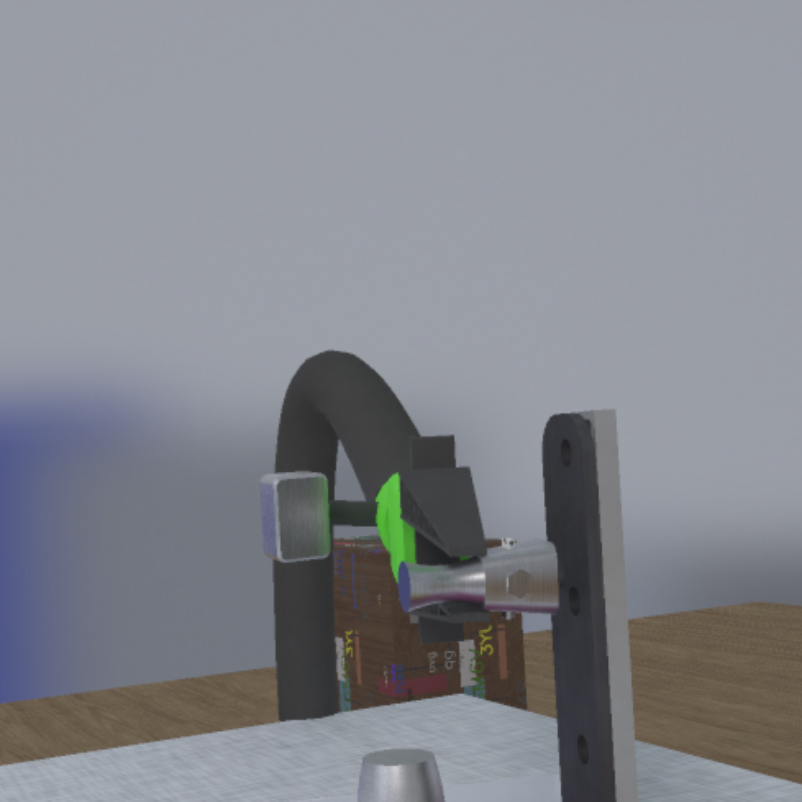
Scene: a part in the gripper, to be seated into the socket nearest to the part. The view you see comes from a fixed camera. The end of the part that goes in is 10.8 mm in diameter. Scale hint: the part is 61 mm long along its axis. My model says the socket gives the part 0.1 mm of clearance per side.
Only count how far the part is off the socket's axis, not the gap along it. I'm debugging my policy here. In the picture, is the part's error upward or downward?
Upward

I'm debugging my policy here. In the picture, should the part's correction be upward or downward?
Downward

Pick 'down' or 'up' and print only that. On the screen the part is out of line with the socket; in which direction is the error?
up
